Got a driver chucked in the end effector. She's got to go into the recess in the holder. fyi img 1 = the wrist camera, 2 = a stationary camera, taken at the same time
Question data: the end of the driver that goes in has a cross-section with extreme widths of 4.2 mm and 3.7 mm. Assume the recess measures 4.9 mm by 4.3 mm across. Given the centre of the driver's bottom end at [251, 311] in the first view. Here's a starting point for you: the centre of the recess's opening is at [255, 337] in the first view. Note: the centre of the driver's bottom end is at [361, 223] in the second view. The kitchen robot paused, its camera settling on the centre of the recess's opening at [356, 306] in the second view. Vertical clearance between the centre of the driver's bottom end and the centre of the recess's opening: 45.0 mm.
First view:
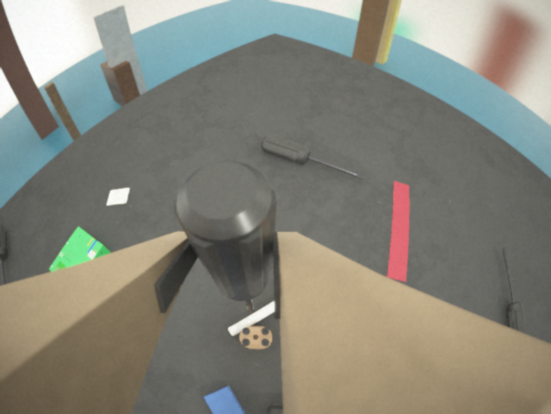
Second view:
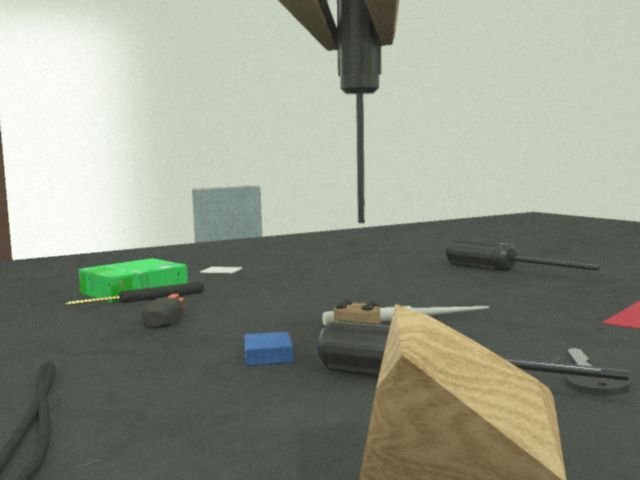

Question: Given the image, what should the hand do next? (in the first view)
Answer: Move the driver 0.8 mm to the right and 12.3 mm toward the bottom of the picture. Then slide it straight in.
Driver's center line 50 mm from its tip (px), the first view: [245, 291]
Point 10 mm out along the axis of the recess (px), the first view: [254, 335]
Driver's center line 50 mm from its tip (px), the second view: [360, 133]
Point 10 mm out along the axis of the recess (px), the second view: [356, 288]
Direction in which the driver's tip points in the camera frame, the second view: [0.02, 0.99, 0.15]
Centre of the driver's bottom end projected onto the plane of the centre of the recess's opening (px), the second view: [362, 301]
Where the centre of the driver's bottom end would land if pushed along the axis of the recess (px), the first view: [254, 322]

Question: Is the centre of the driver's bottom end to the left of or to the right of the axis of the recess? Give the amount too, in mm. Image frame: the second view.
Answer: Right, 3.5 mm

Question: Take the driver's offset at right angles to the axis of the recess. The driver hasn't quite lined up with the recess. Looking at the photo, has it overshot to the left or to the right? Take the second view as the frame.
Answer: It has overshot to the right.
